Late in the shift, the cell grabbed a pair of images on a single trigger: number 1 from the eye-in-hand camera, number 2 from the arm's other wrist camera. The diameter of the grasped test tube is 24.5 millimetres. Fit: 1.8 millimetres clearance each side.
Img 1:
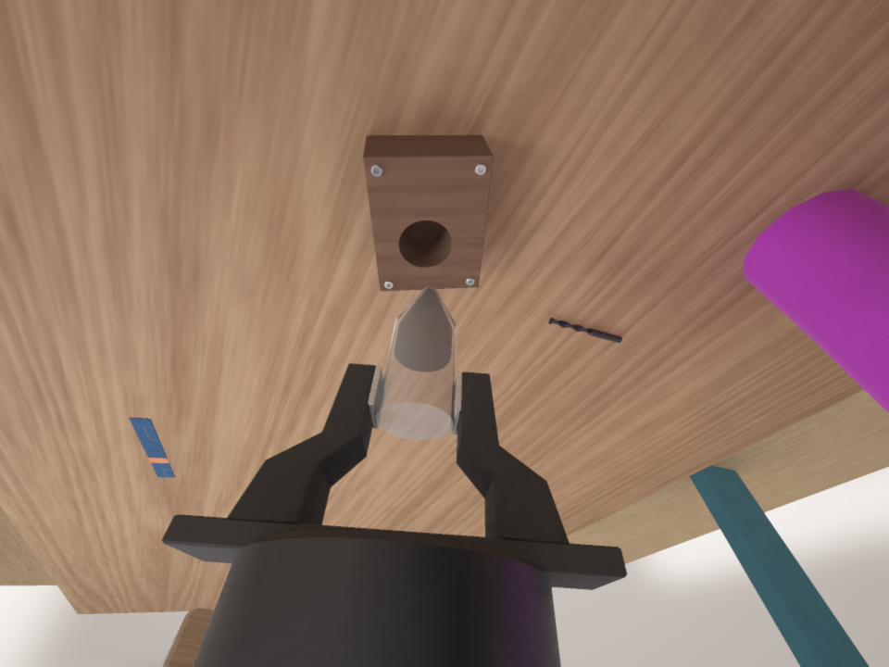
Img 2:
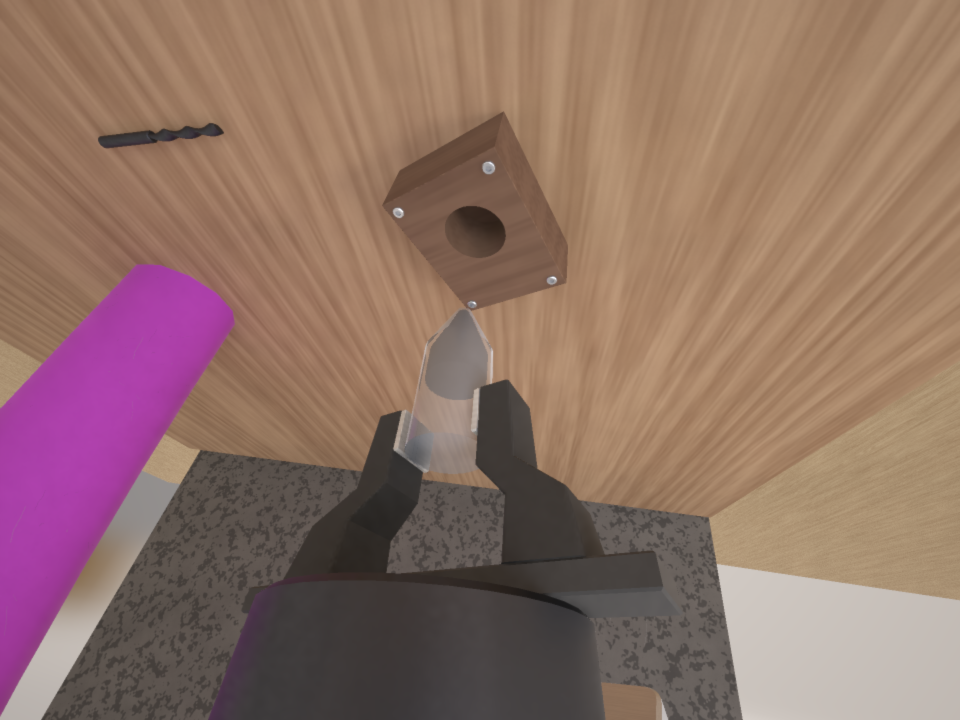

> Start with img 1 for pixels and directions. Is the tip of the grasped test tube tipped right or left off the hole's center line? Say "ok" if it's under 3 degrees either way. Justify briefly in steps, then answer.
Tip at (430, 291)
50 mm back along its center line: (418, 390)
If it were straight, that would be at (440, 385)
The difference has a component of 23.1 px left
At about 2.99 px/mm, that's 23.1 / 2.99 = 7.7 mm
Its back end leans asin(7.7 / 50) = 9° that way, so its tip points right
=> right
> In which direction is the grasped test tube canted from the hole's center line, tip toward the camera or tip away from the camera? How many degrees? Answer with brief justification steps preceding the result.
Tip at (430, 291)
50 mm back along its center line: (418, 390)
If it were straight, that would be at (440, 385)
The difference has a component of 3.9 px away from the camera
At about 1.8 px/mm, that's 3.9 / 1.8 = 2.2 mm
Its back end leans asin(2.2 / 50) = 3° that way, so its tip points toward the camera
=> toward, 3 degrees
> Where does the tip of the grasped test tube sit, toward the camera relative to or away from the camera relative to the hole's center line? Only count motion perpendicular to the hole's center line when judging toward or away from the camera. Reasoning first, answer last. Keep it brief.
Img 1: tip at (430, 291), hole at (425, 245)
Img 2: tip at (464, 313), hole at (475, 233)
Let g be the gap along the axis, d the offset away from img 1's camera, and s the offset to the right in img 1
s ≈ -0.3 mm
In img 1 it looks 19.5 mm out along the axis: 0.52 g + 0.85 d = 19.5
In img 2 it looks 30.1 mm out along the axis: 0.62 g - 0.52 d + 0.58 s = 30.1
Solving: g = 45.0 mm, d = -4.6 mm
=> toward
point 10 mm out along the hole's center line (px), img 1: (426, 255)
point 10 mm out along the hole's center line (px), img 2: (471, 247)
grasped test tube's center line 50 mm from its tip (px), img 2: (450, 419)
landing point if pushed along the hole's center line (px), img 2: (481, 240)
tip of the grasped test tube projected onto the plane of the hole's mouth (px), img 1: (424, 237)
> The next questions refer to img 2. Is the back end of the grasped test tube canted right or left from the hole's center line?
right
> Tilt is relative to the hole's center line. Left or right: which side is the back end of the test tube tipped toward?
Right
